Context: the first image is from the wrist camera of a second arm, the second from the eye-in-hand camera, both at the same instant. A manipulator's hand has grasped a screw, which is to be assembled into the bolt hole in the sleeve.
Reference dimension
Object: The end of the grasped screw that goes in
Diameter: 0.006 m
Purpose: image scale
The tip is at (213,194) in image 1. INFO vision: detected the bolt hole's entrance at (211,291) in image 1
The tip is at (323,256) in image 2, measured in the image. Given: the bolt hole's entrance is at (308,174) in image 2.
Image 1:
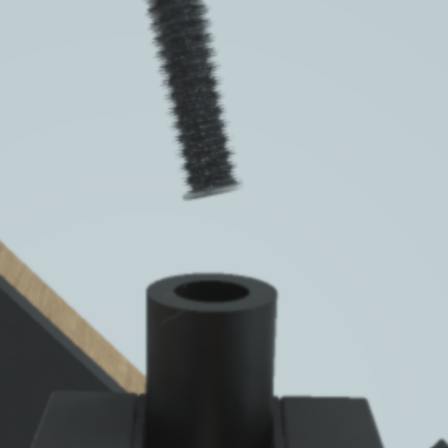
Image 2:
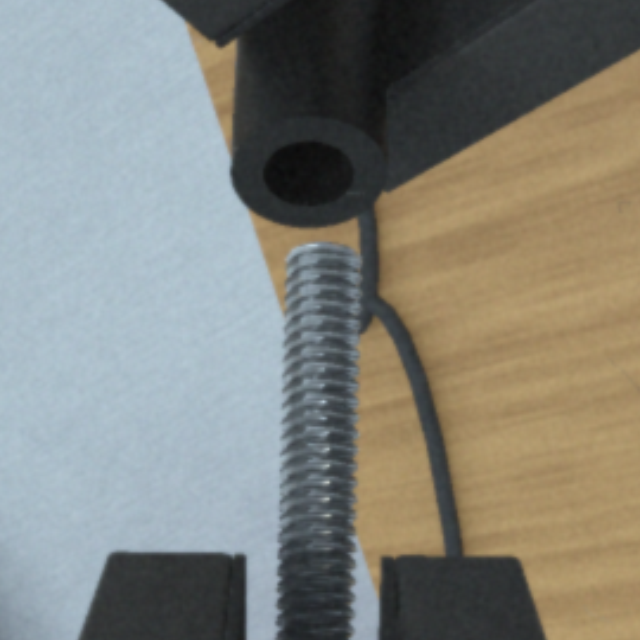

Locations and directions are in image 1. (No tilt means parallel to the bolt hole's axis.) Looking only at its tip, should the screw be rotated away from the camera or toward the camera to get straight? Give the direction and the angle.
Away from the camera, 12°
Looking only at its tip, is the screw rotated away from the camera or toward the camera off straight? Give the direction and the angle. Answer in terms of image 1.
Toward the camera, 12°
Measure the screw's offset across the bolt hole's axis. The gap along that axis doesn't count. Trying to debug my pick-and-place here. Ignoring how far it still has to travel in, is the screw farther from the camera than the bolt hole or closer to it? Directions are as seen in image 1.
Closer
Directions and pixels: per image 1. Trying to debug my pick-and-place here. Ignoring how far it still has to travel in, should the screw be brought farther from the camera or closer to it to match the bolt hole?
Farther
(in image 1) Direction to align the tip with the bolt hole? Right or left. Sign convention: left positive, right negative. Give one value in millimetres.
0.0
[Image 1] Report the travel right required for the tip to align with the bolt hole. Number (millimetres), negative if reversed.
0.0
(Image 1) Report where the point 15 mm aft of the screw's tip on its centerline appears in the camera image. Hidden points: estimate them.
(181,27)
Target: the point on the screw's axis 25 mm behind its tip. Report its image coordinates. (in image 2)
(316,570)
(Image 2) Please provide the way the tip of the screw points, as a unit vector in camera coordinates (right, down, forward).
[0.04, -0.96, 0.26]
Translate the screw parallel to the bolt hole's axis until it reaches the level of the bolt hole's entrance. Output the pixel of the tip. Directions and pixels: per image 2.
(324,164)
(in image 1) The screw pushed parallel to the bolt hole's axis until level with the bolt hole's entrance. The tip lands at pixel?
(211,296)
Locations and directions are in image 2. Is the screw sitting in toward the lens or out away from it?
in
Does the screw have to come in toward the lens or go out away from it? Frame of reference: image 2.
out
